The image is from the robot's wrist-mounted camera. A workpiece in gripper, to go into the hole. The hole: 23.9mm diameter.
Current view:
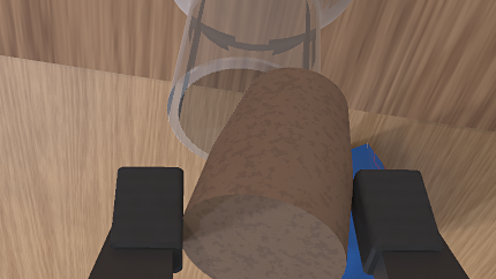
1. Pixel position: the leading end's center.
(295, 108)
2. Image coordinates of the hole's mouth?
(242, 119)
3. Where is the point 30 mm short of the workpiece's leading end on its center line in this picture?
(261, 243)
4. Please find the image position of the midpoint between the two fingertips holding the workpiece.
(267, 182)
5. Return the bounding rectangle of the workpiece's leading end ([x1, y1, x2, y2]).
[245, 67, 348, 146]
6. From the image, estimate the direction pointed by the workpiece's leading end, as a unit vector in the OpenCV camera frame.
[0.26, -0.72, 0.65]
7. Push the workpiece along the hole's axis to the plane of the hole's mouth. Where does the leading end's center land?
(295, 103)
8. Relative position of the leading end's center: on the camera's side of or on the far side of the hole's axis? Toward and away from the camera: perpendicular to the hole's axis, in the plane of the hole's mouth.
Camera's side
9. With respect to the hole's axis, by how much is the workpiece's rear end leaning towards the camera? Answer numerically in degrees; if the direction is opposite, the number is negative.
+1
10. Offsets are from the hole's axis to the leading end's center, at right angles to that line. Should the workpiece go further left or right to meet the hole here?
left
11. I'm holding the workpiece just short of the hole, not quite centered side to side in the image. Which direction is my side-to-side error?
Rightward.
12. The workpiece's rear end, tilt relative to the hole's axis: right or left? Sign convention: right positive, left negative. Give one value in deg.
-8
